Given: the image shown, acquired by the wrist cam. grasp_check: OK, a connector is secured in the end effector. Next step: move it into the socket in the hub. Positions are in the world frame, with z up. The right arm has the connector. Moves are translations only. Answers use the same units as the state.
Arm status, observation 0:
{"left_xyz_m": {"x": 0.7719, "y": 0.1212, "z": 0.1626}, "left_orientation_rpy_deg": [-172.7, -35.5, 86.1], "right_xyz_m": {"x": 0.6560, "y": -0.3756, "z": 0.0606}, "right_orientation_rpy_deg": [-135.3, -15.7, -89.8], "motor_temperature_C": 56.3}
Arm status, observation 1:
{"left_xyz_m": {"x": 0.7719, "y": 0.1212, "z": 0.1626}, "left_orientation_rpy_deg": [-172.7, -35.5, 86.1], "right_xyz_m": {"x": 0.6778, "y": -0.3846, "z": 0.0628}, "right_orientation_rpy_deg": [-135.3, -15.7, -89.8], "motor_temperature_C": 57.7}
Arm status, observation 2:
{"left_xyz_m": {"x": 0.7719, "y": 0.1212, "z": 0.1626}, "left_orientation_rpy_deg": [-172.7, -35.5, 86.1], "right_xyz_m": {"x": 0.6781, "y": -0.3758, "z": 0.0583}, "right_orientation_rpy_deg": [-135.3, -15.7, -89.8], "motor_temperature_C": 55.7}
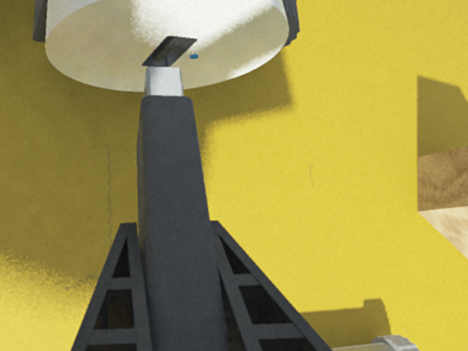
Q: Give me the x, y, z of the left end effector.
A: {"x": 0.7719, "y": 0.1212, "z": 0.1626}

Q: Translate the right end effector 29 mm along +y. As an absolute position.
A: {"x": 0.6781, "y": -0.3468, "z": 0.0583}

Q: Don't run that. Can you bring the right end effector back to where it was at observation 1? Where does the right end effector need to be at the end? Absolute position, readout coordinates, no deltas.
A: {"x": 0.6778, "y": -0.3846, "z": 0.0628}
